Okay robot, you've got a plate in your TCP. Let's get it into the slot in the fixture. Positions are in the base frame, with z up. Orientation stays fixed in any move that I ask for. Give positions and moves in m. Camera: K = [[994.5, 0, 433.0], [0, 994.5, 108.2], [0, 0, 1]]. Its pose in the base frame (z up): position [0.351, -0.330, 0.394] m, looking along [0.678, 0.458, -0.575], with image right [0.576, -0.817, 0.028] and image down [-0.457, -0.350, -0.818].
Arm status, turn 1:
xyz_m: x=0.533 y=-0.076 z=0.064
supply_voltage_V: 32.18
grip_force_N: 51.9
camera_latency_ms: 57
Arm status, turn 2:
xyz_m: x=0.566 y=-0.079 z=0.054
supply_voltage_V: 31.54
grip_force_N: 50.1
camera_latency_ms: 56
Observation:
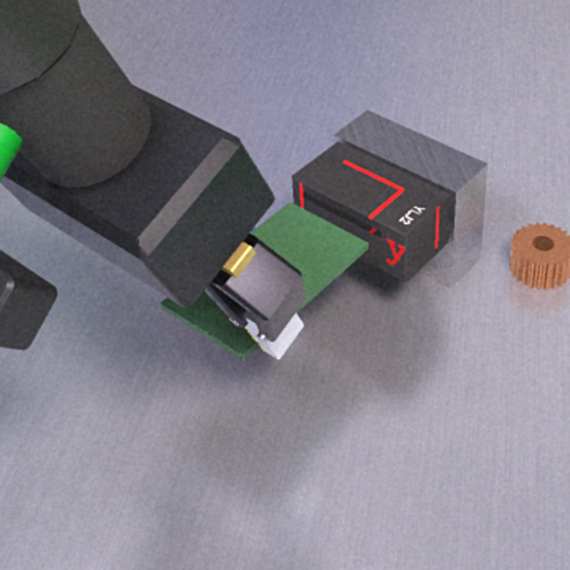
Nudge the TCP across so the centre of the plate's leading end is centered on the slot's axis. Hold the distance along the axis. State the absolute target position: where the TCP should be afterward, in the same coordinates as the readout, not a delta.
x=0.566 y=-0.079 z=0.054
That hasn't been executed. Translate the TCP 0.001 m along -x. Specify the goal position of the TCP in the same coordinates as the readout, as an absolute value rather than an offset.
x=0.565 y=-0.079 z=0.054
